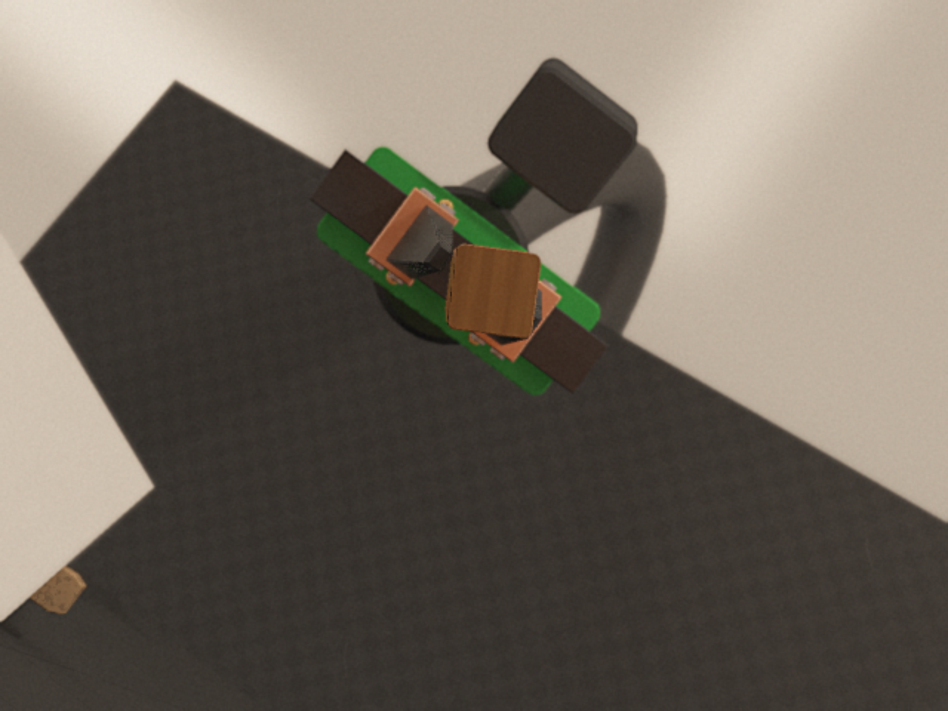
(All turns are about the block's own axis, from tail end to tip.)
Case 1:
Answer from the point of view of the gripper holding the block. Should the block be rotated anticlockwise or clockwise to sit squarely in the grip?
anticlockwise
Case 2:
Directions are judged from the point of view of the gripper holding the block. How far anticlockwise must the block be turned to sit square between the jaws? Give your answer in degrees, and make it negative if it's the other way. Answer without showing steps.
29
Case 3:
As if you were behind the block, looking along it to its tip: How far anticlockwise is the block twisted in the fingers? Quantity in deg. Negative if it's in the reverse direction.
-29
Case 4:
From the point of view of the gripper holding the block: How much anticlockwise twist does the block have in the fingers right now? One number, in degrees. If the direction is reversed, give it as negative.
-29
